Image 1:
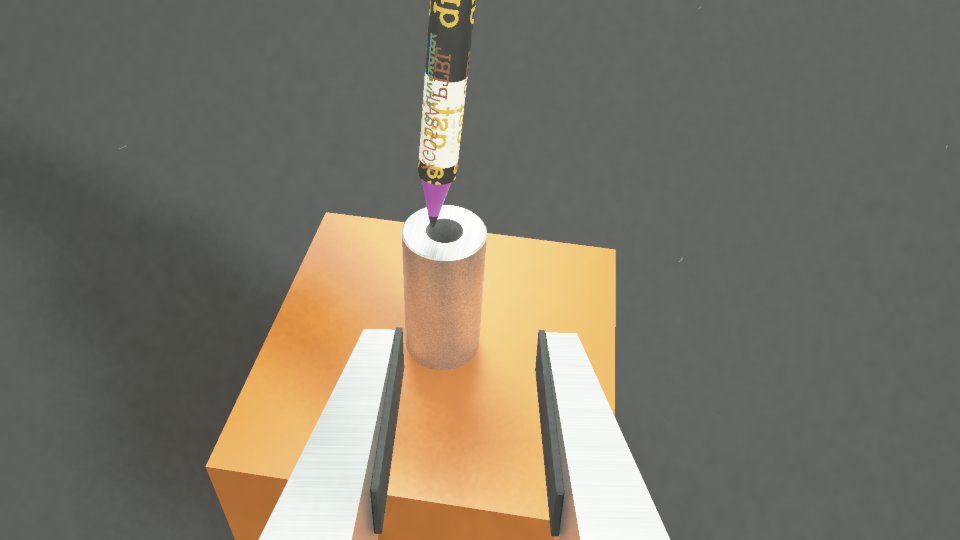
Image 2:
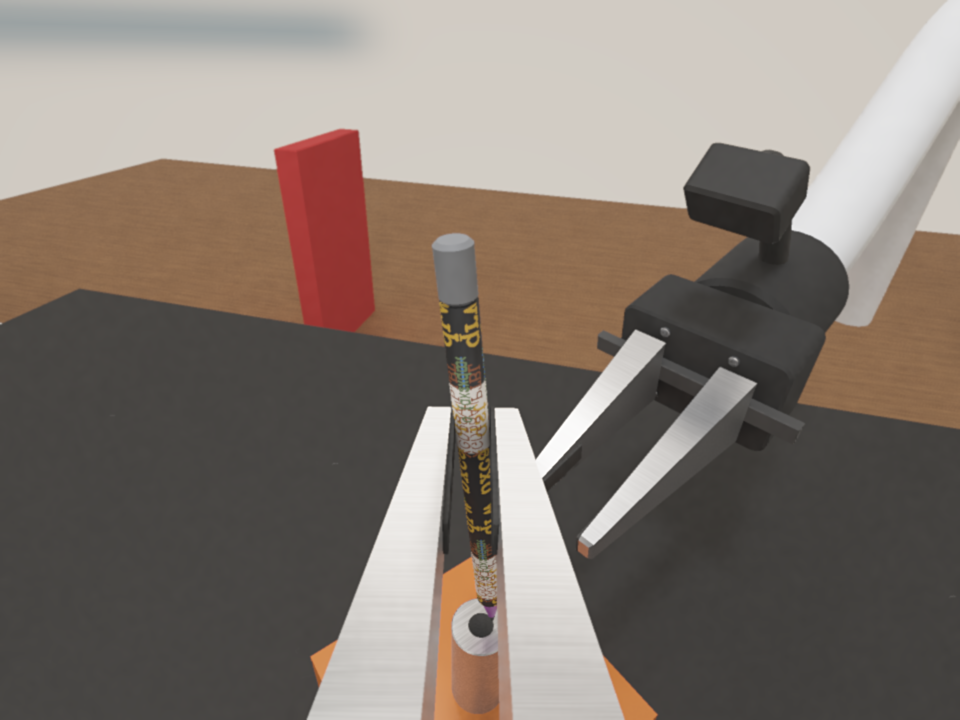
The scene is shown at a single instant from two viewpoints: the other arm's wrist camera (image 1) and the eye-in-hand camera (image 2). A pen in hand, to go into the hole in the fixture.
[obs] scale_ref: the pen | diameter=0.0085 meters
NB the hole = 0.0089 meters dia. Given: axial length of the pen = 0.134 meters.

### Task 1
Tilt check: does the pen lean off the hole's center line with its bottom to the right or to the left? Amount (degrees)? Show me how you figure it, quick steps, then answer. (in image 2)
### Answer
Bottom at [492, 620]
50 mm back along its center line: [482, 521]
If it were straight, that would be at [499, 520]
The difference has a component of 17.4 px to the left
At about 3.48 px/mm, that's 17.4 / 3.48 = 5.0 mm
Its top leans asin(5.0 / 50) = 6° that way, so its bottom points to the right
Final answer: 6° right
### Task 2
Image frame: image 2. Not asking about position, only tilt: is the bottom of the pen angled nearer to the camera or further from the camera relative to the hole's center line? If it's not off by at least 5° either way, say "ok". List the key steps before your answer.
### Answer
Bottom at [492, 620]
50 mm back along its center line: [482, 521]
If it were straight, that would be at [499, 520]
The difference has a component of 1.5 px nearer to the camera
At about 2.77 px/mm, that's 1.5 / 2.77 = 0.5 mm
Its top leans asin(0.5 / 50) = 1° that way, so its bottom points further from the camera
Final answer: ok
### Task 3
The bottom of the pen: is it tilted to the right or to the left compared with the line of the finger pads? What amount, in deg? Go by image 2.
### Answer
5° right
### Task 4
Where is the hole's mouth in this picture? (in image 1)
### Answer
[444, 230]
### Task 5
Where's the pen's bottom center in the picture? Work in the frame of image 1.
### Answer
[432, 226]
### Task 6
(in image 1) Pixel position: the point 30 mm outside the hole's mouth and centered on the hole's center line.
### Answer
[446, 122]
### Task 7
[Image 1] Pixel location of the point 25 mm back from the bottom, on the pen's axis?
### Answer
[441, 131]
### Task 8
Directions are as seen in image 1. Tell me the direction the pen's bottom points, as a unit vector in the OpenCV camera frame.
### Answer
[-0.12, 0.77, 0.63]
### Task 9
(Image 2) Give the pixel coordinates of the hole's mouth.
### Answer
[480, 625]
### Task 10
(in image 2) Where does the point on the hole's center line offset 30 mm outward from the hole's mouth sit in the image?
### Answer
[483, 570]
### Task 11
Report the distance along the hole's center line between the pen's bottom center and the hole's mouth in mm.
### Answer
3.4 mm
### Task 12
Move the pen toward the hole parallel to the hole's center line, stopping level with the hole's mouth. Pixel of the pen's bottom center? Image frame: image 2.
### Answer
[492, 625]
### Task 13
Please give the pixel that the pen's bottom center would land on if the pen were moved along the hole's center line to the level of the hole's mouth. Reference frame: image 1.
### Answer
[432, 237]
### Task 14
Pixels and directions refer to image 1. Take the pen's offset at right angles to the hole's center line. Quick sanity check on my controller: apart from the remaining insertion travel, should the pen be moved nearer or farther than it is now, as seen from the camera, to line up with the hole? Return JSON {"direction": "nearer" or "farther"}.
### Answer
{"direction": "farther"}
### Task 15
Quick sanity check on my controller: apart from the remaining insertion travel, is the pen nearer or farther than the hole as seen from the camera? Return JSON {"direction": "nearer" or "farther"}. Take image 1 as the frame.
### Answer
{"direction": "nearer"}
